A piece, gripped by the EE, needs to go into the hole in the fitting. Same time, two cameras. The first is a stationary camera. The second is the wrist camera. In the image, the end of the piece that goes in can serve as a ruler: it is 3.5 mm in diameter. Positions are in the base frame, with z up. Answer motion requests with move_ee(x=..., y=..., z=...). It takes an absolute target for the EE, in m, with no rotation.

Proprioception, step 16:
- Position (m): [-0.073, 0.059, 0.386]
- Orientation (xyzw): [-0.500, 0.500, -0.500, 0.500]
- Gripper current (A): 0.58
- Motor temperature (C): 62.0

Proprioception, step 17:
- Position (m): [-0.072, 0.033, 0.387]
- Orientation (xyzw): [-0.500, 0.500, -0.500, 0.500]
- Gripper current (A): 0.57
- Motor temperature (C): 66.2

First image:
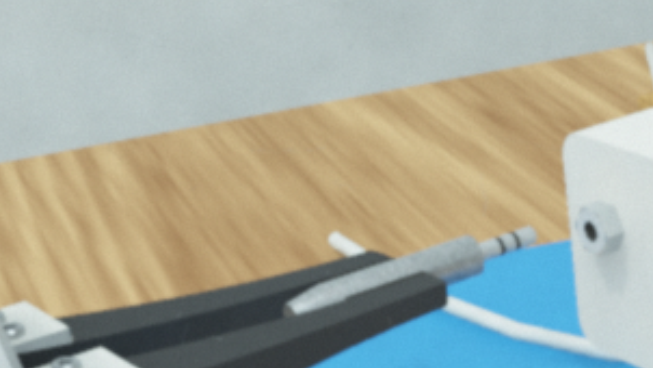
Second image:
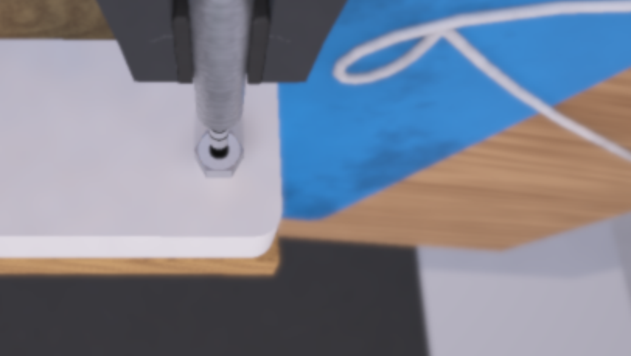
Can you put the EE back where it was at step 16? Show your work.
Now at [-0.072, 0.033, 0.387]
Move by [-0.001, 0.026, -0.001]
x: -0.072 - 0.001 = -0.073
y: 0.033 + 0.026 = 0.059
z: 0.387 - 0.001 = 0.386
Final answer: move_ee(x=-0.073, y=0.059, z=0.386)

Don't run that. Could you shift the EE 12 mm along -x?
move_ee(x=-0.084, y=0.033, z=0.387)
